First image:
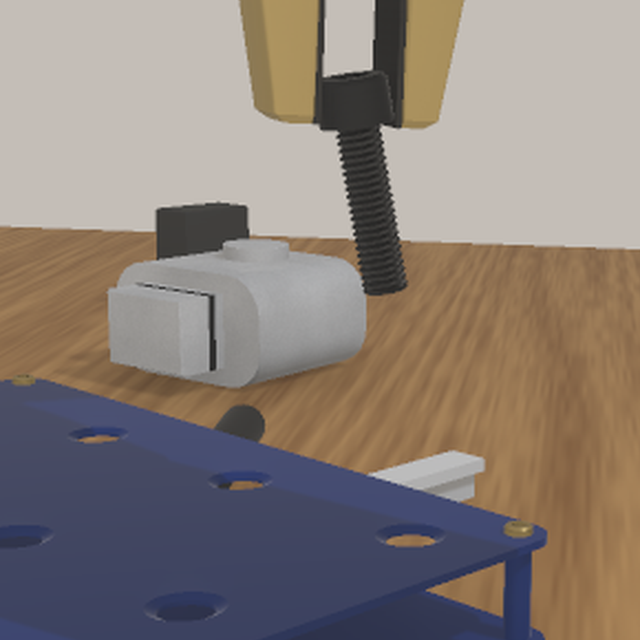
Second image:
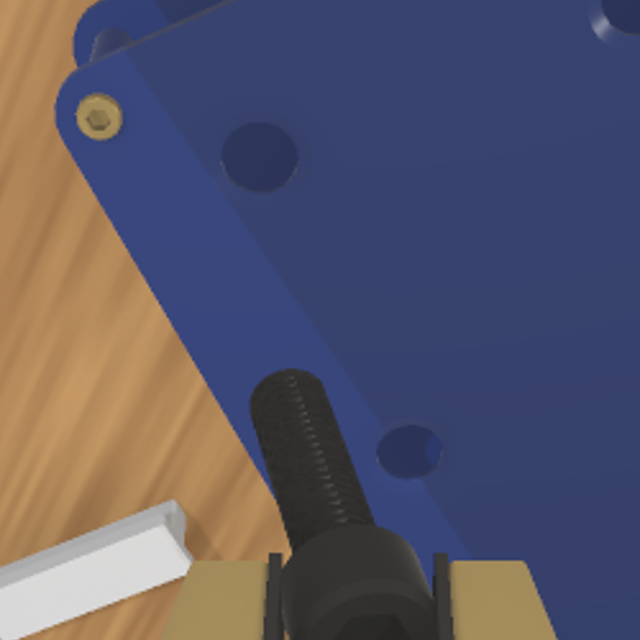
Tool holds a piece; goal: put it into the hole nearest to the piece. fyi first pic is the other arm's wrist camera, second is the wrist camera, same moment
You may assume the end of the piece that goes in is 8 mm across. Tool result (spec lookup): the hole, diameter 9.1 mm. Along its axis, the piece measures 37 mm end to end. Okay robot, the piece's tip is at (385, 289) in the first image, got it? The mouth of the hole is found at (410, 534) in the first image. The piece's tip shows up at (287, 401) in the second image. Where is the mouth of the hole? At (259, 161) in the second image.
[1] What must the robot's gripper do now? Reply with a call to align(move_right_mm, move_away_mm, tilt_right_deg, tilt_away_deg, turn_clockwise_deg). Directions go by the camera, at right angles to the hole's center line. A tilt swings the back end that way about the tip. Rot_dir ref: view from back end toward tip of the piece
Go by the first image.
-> align(4.5, -3.5, 9, 4, 0)
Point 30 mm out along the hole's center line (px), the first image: (411, 369)
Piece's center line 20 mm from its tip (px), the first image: (366, 175)
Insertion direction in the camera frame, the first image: [-0.04, 0.97, 0.23]
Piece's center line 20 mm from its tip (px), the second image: (328, 522)
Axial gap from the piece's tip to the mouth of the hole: 43 mm
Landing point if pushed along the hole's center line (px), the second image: (286, 198)
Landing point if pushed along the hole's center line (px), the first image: (385, 528)
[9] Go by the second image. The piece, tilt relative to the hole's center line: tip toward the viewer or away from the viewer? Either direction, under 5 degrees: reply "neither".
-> neither
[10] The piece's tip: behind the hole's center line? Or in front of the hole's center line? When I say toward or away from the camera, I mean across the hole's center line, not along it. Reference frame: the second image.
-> Behind
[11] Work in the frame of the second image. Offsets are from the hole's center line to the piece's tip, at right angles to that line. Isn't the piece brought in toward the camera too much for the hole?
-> No
